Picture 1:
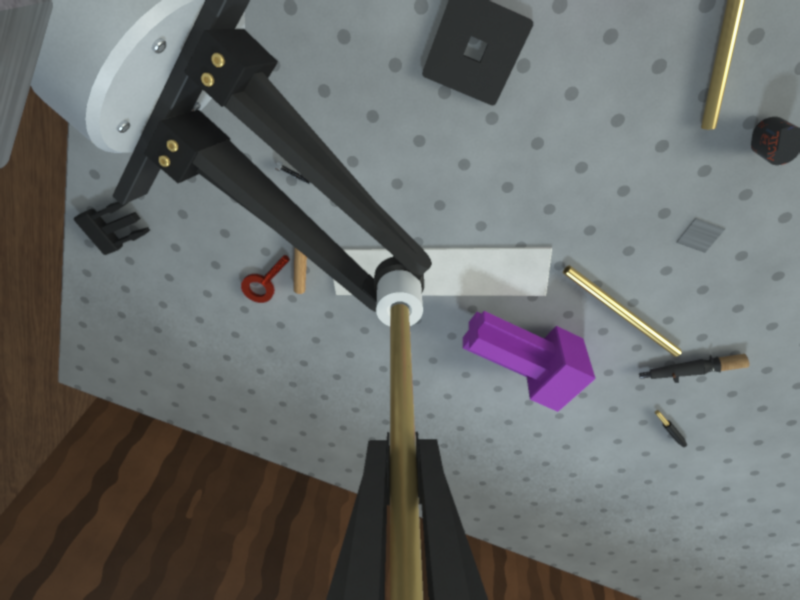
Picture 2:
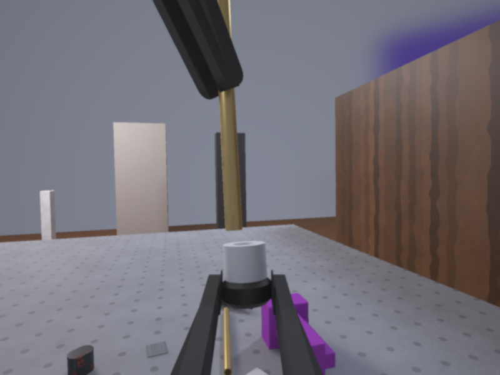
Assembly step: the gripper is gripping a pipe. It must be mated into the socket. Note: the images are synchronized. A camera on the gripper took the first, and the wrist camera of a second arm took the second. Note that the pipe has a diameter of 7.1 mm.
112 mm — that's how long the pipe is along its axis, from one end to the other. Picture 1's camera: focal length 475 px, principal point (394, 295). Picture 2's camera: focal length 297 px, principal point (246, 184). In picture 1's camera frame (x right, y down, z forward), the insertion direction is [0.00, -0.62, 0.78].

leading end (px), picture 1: (399, 311)
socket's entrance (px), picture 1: (399, 310)
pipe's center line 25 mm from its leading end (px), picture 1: (400, 361)
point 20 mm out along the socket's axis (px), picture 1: (400, 347)
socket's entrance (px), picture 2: (244, 243)
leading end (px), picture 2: (234, 230)
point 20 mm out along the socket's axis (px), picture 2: (241, 196)
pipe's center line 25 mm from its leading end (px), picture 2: (230, 170)
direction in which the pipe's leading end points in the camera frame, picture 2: [0.06, 0.99, -0.09]
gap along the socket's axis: 6 mm
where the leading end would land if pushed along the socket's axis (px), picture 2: (234, 245)
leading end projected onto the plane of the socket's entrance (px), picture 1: (399, 300)
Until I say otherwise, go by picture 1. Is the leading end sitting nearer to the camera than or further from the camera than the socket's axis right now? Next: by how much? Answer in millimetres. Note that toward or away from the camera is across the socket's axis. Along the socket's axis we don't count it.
5 mm nearer
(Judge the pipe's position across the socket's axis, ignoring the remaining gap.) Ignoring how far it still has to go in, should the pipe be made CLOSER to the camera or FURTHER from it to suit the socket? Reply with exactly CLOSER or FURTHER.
FURTHER
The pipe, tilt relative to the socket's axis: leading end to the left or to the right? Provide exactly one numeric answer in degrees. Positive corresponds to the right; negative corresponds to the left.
0
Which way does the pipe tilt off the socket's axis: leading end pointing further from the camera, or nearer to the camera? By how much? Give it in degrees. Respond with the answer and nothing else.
1 deg nearer
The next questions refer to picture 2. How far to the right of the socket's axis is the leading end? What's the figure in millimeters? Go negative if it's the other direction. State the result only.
-4
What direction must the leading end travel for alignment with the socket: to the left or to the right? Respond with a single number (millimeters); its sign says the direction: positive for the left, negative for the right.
-4
